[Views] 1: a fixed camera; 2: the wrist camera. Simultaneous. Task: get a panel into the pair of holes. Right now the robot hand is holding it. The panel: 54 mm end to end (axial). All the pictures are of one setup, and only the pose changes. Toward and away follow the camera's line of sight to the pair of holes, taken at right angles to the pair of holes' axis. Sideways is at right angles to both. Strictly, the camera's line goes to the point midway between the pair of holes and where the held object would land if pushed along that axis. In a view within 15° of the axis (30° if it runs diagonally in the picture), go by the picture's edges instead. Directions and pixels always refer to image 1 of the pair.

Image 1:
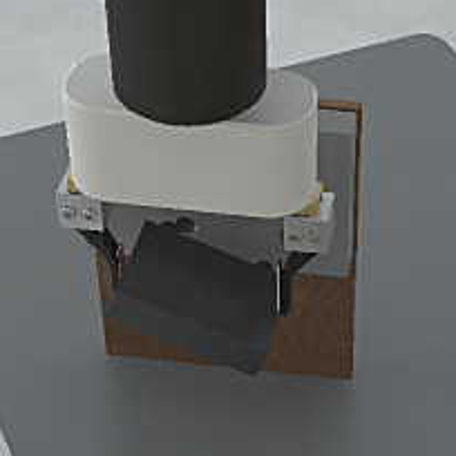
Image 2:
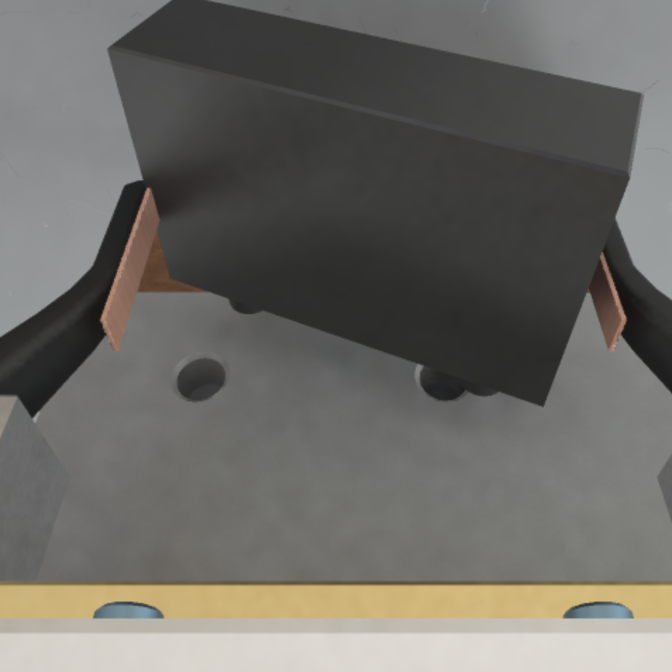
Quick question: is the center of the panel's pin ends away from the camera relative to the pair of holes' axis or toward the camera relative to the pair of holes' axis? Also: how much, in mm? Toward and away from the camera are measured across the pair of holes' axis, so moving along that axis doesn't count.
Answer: Away, 5.6 mm
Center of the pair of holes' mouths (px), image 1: (236, 232)
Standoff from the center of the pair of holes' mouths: 6.6 mm

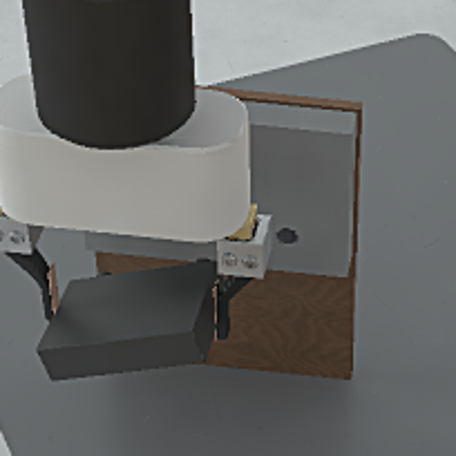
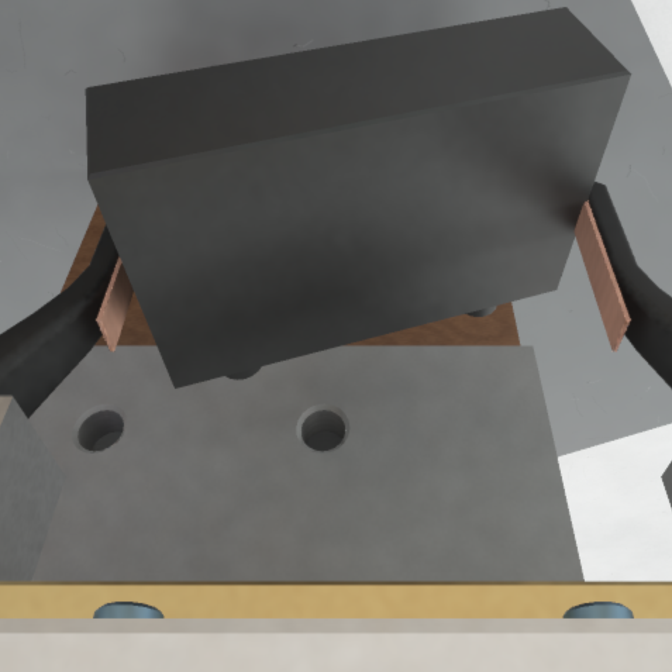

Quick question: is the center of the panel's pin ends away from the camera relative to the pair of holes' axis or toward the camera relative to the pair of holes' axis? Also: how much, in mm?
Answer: Away, 14.6 mm

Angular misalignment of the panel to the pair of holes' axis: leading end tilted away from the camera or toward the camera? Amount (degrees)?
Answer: Away, 3.3°
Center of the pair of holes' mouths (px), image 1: (236, 232)
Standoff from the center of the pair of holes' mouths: 23.0 mm

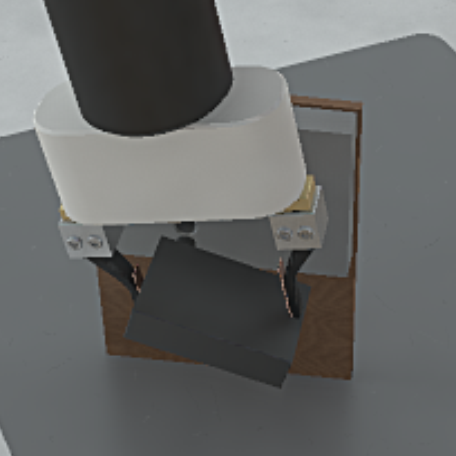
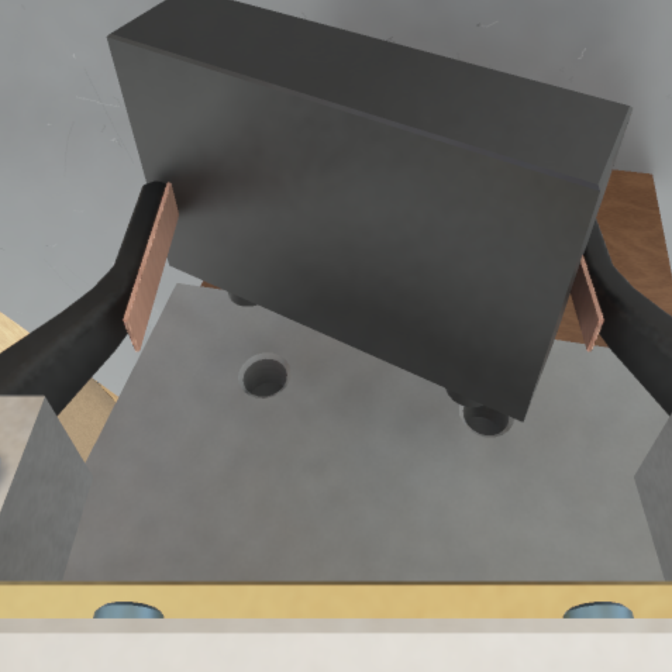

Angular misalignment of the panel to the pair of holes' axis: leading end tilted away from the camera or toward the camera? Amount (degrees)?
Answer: Toward, 0.6°
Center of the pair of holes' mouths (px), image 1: (236, 232)
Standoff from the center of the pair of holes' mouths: 17.5 mm
